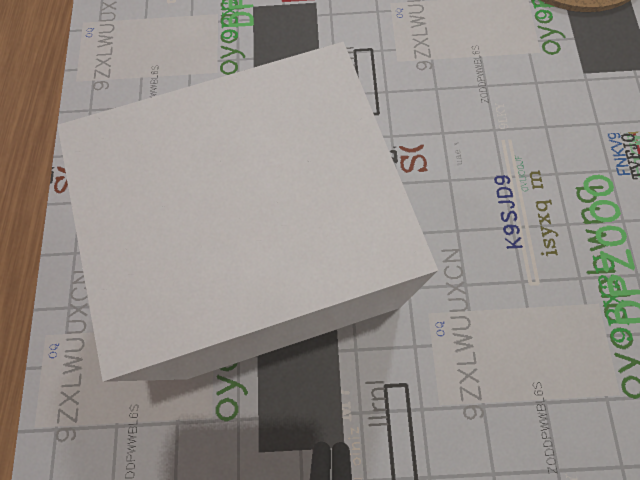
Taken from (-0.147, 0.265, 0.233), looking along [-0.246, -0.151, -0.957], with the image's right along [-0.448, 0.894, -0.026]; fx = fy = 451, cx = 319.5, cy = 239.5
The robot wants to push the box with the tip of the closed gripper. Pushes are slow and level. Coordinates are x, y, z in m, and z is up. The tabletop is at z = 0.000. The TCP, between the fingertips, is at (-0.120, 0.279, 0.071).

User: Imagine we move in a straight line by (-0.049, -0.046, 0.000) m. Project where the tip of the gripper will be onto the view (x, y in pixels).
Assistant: (277, 280)

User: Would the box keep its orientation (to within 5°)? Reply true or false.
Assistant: true
